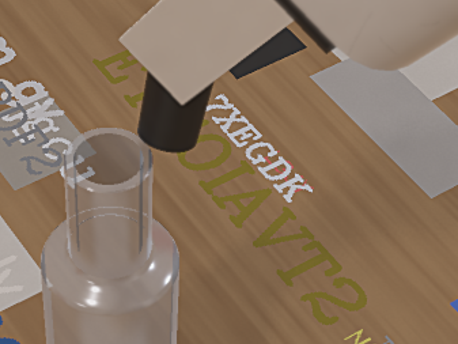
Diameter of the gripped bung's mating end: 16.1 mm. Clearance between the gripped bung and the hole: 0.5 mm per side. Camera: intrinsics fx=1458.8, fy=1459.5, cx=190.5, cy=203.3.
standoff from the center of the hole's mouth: 3 mm
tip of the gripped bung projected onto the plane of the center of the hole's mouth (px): [167, 143]
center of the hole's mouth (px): [108, 158]
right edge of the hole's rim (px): [143, 159]
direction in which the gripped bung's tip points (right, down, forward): [-0.20, 0.80, 0.57]
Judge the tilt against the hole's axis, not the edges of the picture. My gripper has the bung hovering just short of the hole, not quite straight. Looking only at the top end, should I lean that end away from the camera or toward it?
Toward the camera.
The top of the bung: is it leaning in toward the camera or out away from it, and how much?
Out away from the camera, 14 degrees
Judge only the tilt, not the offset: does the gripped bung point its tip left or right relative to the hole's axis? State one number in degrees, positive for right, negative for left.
-10
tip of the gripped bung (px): [167, 135]
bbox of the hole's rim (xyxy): [73, 133, 143, 184]
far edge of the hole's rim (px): [108, 133]
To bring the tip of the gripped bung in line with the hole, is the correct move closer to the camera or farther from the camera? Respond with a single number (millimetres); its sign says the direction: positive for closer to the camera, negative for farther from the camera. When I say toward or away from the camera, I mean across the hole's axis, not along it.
5
